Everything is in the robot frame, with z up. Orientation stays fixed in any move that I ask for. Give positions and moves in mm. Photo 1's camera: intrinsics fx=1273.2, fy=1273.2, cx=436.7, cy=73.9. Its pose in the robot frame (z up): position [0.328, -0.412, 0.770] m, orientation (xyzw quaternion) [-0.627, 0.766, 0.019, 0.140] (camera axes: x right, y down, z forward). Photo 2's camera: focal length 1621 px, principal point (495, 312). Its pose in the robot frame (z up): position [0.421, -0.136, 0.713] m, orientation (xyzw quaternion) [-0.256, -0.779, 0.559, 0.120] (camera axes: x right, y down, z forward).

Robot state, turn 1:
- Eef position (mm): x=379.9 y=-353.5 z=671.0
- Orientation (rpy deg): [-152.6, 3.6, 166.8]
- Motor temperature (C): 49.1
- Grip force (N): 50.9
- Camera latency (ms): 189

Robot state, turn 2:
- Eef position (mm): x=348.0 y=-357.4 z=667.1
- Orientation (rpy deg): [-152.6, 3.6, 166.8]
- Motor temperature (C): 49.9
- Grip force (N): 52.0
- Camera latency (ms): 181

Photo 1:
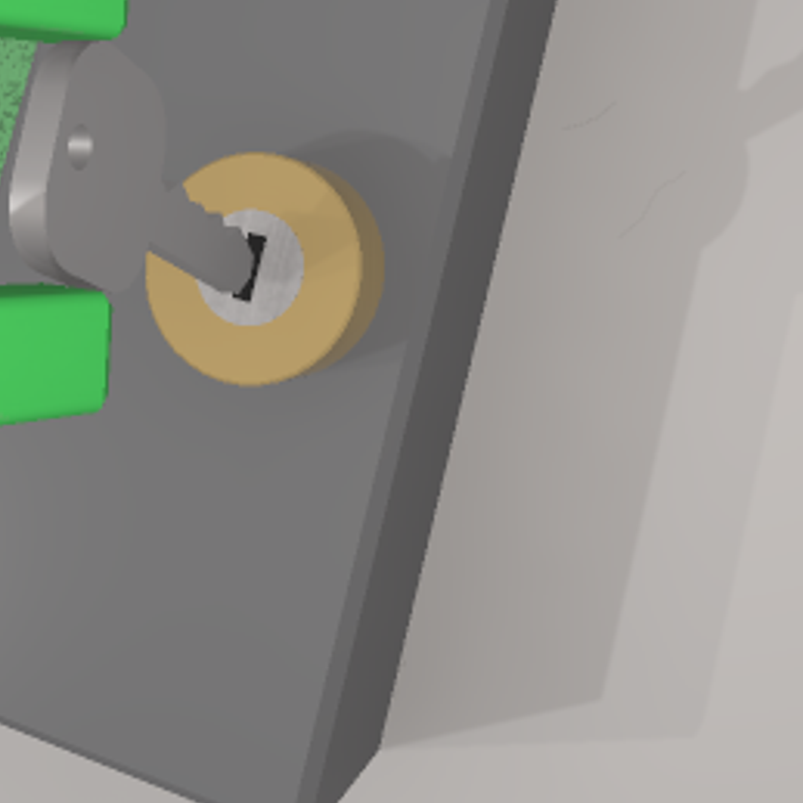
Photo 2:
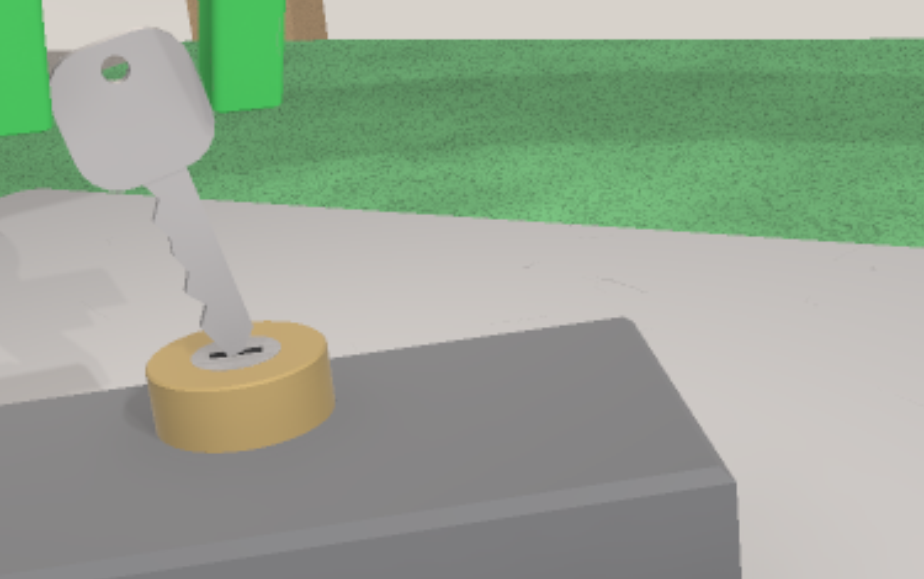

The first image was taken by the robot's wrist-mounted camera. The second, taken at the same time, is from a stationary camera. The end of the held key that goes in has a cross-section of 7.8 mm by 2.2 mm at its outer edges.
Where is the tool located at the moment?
x=348.0 y=-357.4 z=667.1
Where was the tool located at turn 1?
x=379.9 y=-353.5 z=671.0
